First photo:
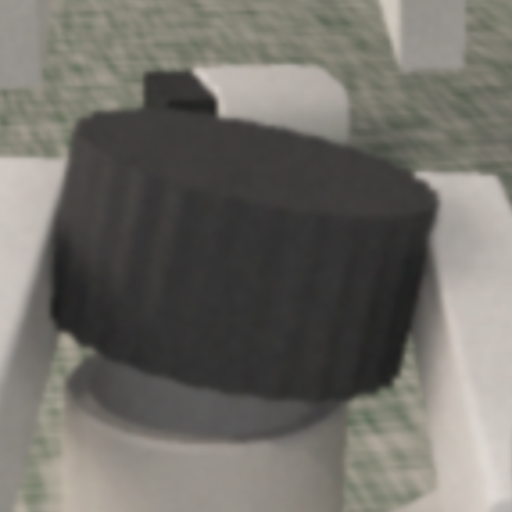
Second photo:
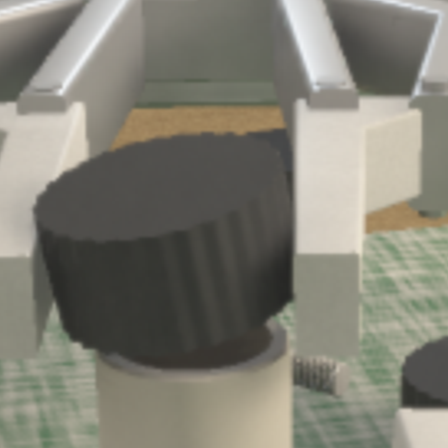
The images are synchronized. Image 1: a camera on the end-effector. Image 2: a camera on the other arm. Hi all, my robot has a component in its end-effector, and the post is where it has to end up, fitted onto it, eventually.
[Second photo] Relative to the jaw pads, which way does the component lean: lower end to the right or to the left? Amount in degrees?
Right, 9 degrees
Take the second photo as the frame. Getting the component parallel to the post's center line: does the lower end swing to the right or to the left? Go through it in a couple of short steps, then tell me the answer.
Lower end at (181, 295)
10 mm back along its center line: (165, 223)
If it were straight, that would be at (179, 219)
The difference has a component of 13.8 px to the left
At about 8.22 px/mm, that's 13.8 / 8.22 = 1.7 mm
Its upper end leans asin(1.7 / 10) = 10° that way, so its lower end points to the right
Answer: Left
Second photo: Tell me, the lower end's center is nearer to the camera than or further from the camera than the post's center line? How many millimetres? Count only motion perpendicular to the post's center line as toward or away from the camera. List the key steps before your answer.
The second photo: lower end at (181, 295), post at (192, 338)
The first photo: lower end at (221, 332), post at (206, 384)
Let g be the gap along the axis, d the offset away from the second photo's camera, and s the offset to the right in the second photo
s ≈ -1.1 mm
In the second photo it looks 5.3 mm out along the axis: 0.92 g + 0.39 d = 5.3
In the first photo it looks 4.5 mm out along the axis: 0.91 g - 0.4 d - 0.02 s = 4.5
Solving: g = 5.3 mm, d = 1.0 mm
Answer: Further, 1.0 mm
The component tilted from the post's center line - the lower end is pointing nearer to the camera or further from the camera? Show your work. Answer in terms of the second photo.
If it were straight, the component would be seen about 68° from end-on
It's seen about 65° from end-on
Its upper end leans 68 - 65 = 3° nearer to the camera, so its lower end points further from the camera
Answer: Further
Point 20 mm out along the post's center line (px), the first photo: (213, 162)
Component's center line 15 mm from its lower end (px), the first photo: (257, 162)
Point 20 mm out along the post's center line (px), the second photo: (187, 185)
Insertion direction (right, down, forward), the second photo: [0.03, 0.91, 0.42]
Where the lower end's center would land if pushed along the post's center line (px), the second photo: (183, 335)
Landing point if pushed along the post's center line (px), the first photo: (219, 390)
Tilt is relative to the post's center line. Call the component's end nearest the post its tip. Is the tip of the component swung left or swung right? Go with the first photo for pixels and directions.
It's swung left.
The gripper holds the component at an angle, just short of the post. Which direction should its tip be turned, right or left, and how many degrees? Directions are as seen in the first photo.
Right, 9 degrees
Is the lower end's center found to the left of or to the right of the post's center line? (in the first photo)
Right
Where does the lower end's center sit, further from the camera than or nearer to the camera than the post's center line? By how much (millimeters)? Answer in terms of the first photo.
Nearer, 1.0 mm
